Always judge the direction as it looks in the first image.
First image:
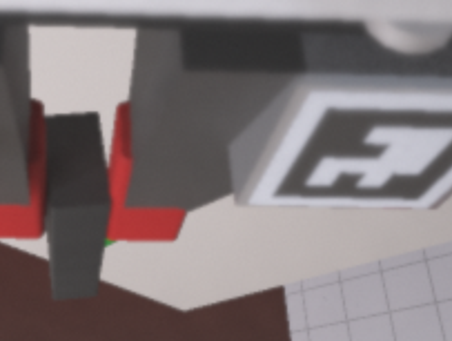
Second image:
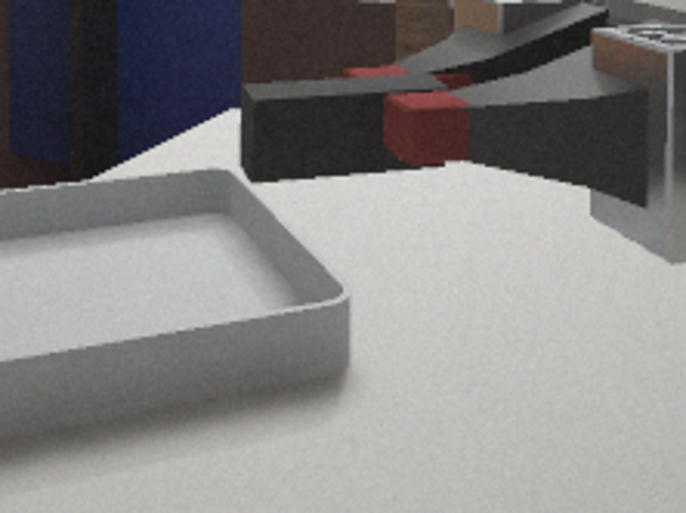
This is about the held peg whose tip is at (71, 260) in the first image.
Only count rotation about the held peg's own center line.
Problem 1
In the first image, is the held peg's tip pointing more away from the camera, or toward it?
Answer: away
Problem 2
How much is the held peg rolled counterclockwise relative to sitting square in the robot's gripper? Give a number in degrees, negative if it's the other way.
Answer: 6.7
